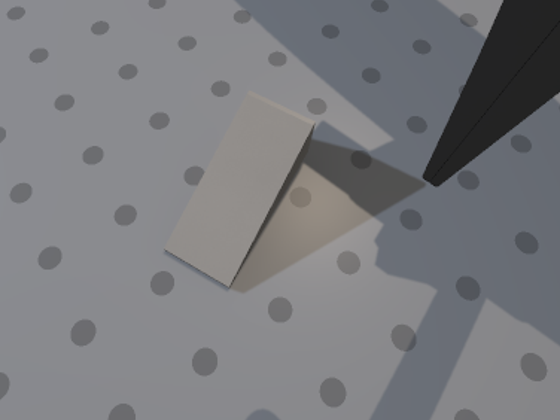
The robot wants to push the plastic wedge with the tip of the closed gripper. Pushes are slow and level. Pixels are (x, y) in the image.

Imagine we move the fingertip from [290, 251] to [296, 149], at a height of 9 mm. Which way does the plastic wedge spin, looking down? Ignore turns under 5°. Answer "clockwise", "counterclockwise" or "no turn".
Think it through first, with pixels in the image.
In the image, it goes mostly up.
The center of mass is at [250, 172].
The push's line passes right of the center of mass.
Pushing up, right of the center of mass, turns it counterclockwise.
Answer: counterclockwise
